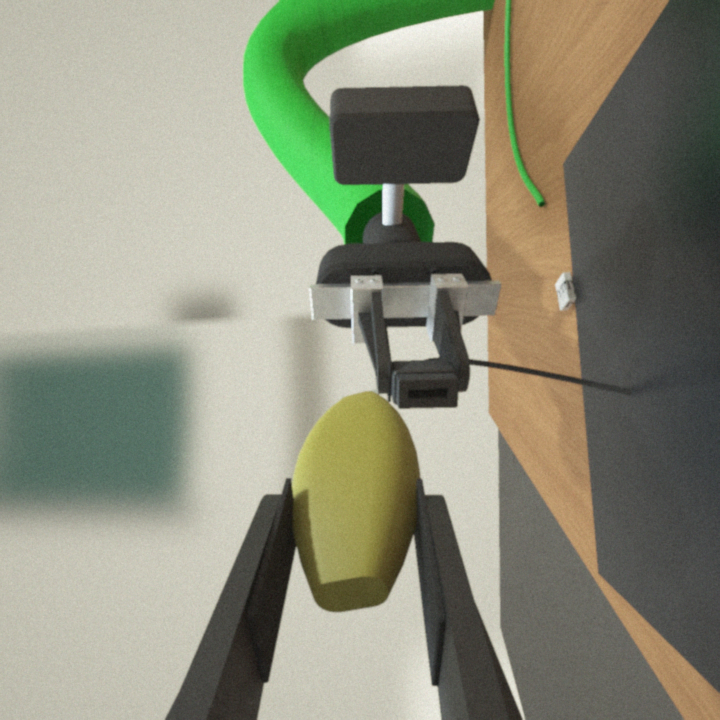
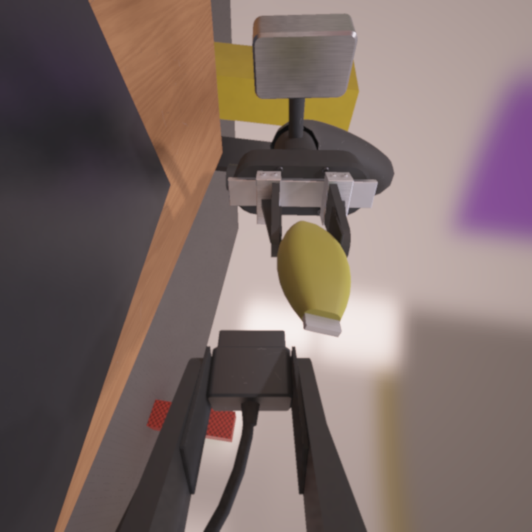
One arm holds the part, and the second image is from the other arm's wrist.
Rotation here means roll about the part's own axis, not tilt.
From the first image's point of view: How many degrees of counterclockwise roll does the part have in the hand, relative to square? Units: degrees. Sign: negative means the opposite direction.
+16
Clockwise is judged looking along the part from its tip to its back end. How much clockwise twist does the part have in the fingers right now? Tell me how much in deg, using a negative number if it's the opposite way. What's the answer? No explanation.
+16
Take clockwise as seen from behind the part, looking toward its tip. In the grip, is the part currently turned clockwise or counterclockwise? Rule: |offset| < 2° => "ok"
counterclockwise
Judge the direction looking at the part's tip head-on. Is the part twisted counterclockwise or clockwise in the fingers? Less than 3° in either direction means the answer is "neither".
clockwise
